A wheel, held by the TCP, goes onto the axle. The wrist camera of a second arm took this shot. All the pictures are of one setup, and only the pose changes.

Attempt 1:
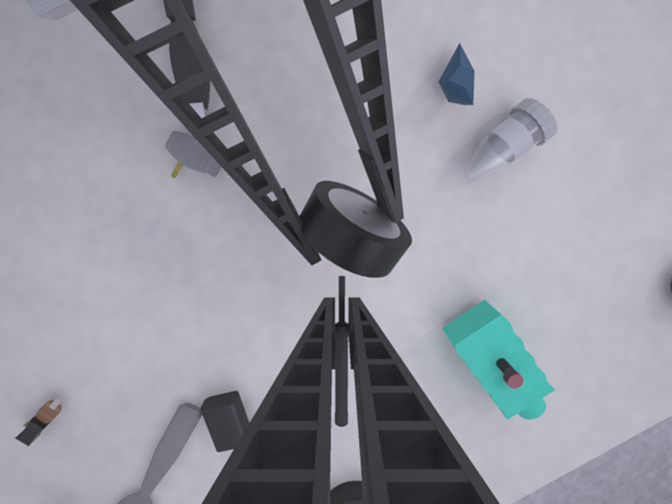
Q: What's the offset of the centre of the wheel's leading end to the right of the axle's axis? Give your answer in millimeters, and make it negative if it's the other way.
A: 2
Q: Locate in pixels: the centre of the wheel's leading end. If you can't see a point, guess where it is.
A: (345, 242)
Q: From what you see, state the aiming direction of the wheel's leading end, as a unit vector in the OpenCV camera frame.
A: [-0.47, 0.76, 0.45]

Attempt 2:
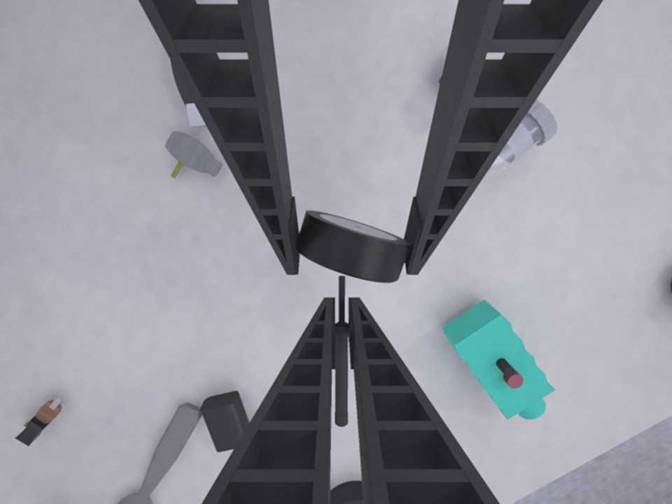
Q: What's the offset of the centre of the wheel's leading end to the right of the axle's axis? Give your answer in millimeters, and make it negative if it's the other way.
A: 2
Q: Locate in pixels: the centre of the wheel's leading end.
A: (346, 262)
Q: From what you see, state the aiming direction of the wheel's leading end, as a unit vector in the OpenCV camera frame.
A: [-0.29, 0.94, 0.18]

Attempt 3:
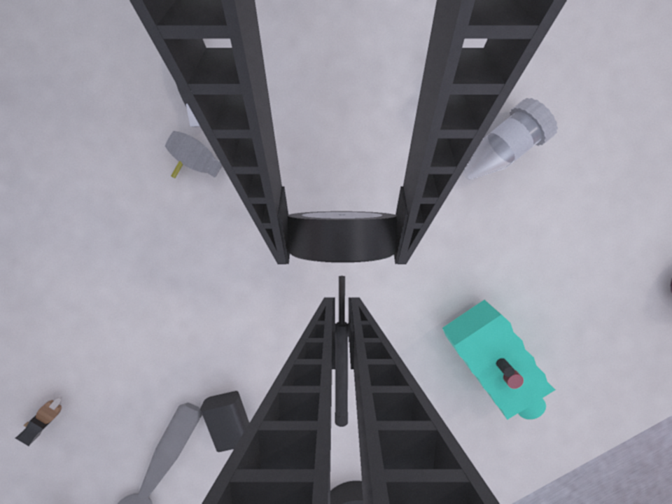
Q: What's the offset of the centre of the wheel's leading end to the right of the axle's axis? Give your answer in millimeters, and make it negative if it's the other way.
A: 0
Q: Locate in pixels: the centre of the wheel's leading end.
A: (341, 252)
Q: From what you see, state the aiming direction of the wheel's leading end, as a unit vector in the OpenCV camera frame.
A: [0.00, 0.98, 0.18]

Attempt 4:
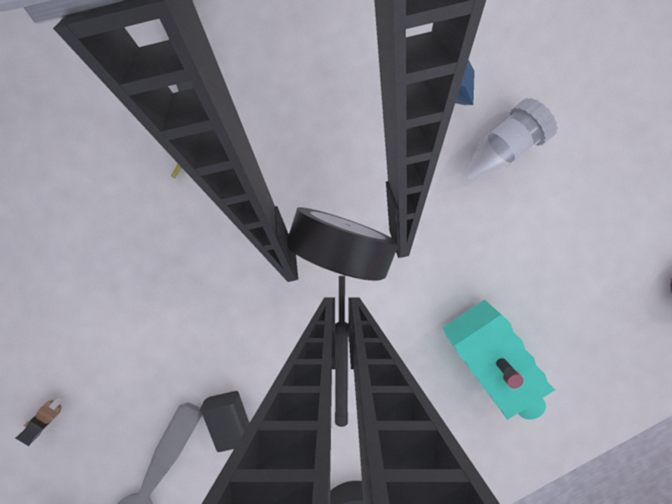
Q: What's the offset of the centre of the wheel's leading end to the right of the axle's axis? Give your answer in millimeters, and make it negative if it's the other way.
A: -3
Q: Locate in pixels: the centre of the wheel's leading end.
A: (336, 259)
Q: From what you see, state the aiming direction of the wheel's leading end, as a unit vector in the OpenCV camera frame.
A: [-0.32, 0.93, 0.19]

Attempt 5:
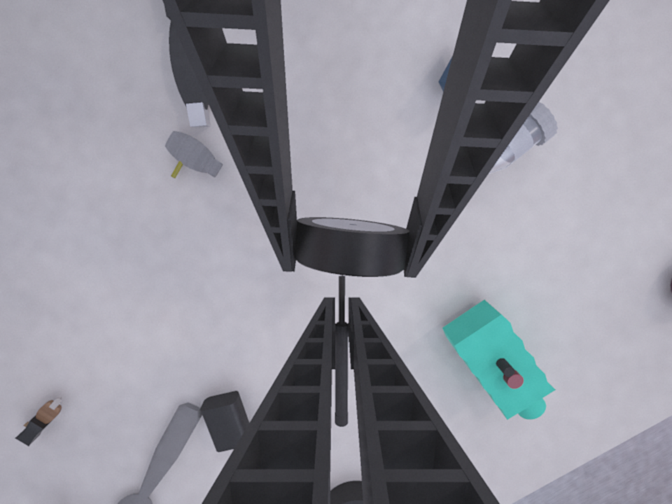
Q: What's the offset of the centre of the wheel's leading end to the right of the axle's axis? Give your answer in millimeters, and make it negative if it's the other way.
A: 3
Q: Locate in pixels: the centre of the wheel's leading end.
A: (349, 262)
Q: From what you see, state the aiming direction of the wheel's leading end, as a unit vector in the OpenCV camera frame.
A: [-0.09, 0.98, 0.19]

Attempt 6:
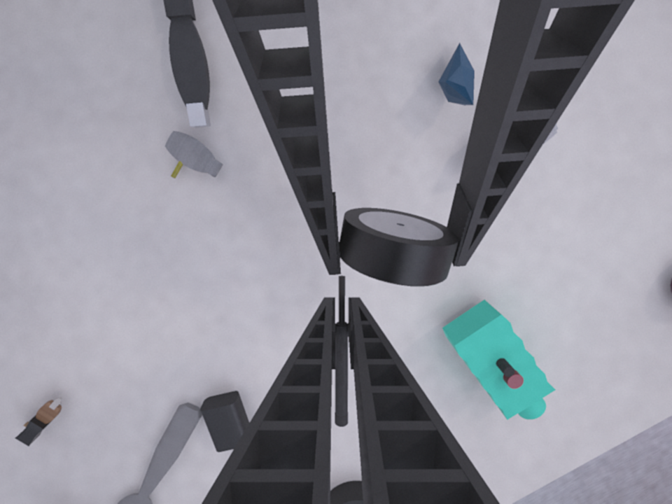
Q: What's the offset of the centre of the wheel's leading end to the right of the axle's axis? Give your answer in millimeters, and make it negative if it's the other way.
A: 22
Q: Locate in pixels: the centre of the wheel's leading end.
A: (391, 261)
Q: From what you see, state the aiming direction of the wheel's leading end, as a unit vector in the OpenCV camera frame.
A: [-0.16, 0.92, 0.36]

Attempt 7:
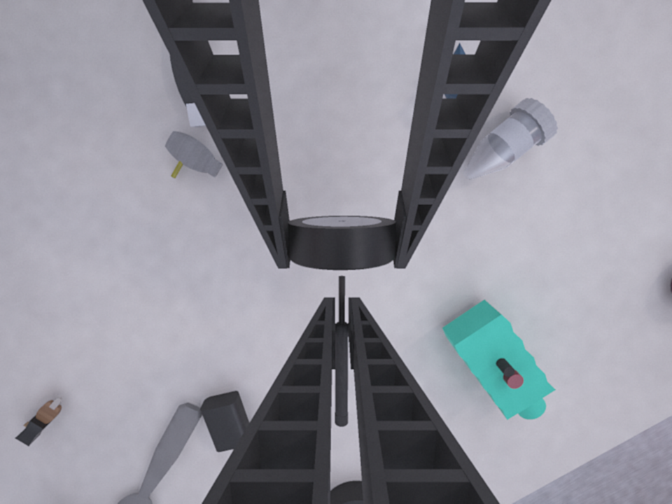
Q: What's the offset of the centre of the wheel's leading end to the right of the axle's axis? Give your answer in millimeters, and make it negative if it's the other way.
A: 0
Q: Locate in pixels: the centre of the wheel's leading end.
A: (341, 257)
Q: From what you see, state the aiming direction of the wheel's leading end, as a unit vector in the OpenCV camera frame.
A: [0.01, 0.98, 0.20]

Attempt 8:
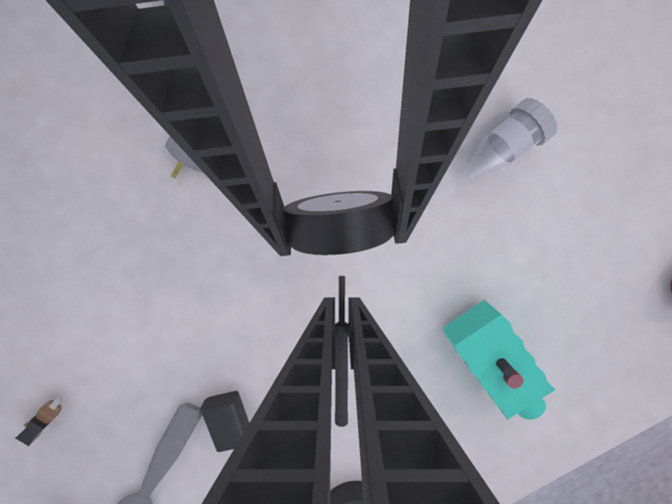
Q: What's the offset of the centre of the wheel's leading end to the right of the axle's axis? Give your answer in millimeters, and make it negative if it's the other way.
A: 0
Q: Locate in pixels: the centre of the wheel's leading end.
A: (341, 237)
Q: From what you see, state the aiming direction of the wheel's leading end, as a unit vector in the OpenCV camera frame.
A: [0.11, 0.94, 0.32]
